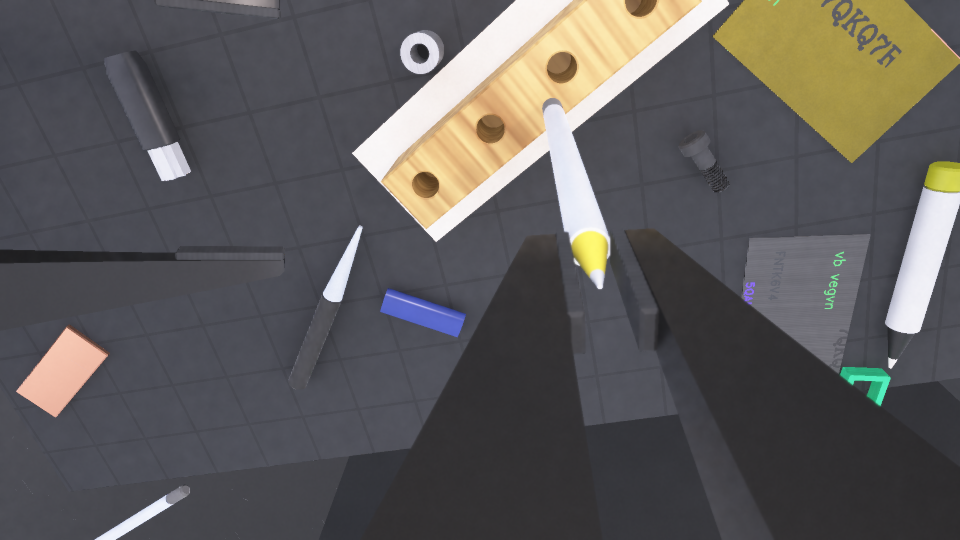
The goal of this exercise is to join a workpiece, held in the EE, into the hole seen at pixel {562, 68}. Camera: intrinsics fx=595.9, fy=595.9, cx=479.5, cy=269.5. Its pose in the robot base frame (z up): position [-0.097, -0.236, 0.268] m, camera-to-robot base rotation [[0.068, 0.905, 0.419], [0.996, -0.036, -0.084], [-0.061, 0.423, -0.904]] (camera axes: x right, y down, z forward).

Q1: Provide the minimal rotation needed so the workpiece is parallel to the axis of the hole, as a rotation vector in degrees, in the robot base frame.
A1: [0, 0, 0]
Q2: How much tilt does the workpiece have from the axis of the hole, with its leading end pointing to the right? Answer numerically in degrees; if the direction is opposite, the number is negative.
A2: 0
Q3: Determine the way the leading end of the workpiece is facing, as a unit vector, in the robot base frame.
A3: [0.00, 0.00, -1.00]
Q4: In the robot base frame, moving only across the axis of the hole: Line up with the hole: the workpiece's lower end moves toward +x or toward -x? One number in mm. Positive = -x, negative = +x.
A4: 13
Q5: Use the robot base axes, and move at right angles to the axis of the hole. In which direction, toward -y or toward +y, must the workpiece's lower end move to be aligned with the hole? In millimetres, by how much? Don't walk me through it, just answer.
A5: +y, 4 mm
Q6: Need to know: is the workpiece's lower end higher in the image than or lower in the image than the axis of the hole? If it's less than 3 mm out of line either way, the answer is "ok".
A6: Lower
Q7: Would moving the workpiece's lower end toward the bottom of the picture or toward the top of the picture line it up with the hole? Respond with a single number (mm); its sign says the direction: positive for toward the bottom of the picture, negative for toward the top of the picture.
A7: -13
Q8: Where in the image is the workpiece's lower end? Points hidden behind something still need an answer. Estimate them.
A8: (551, 107)
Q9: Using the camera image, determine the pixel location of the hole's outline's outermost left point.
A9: (547, 67)
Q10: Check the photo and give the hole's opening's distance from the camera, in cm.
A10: 22.7 cm
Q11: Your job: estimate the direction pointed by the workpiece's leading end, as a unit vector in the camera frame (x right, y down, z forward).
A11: [0.06, -0.42, 0.90]
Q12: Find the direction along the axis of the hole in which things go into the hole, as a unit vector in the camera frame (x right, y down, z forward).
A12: [0.06, -0.42, 0.90]
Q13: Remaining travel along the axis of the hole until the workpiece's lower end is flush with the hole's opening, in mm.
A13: Unclear from nearly end-on: probably 0 to 8 mm. A look from the side would settle it.
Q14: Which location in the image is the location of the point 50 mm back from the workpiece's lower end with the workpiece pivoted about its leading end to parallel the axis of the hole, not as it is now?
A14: (560, 138)
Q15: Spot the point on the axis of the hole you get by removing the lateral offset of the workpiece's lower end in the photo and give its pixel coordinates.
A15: (562, 68)
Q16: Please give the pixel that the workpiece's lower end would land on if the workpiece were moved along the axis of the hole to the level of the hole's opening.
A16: (551, 106)
